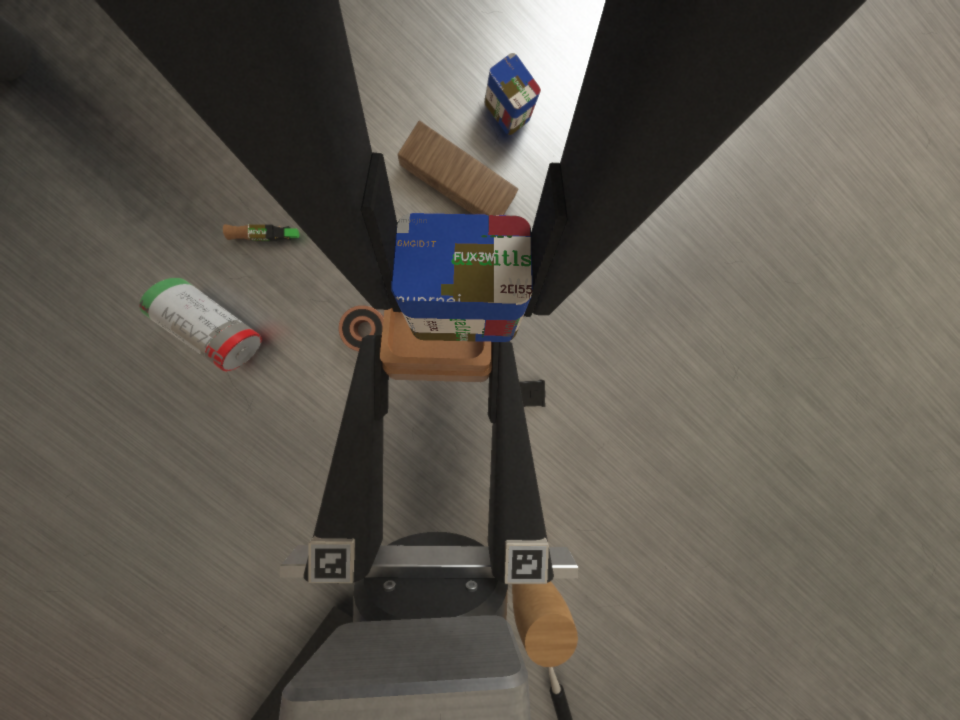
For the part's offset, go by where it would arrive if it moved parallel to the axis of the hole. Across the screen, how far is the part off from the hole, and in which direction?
10 mm to the right
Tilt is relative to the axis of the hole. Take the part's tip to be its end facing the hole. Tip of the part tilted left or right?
Right
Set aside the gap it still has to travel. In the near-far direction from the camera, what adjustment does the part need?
Move it farther from the camera.
